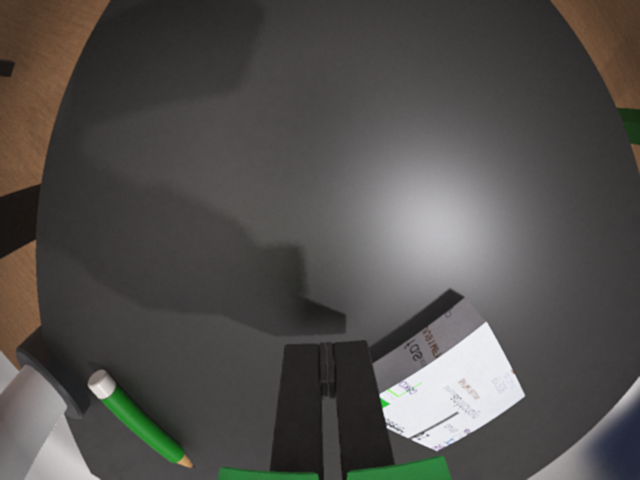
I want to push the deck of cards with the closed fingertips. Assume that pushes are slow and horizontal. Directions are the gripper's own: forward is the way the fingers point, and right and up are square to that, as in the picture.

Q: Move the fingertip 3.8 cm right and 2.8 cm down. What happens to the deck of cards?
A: It slides along with almost no turn.

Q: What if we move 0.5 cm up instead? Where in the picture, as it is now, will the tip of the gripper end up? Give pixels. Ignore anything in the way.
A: (325, 342)

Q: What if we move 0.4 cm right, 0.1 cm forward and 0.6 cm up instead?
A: (337, 339)
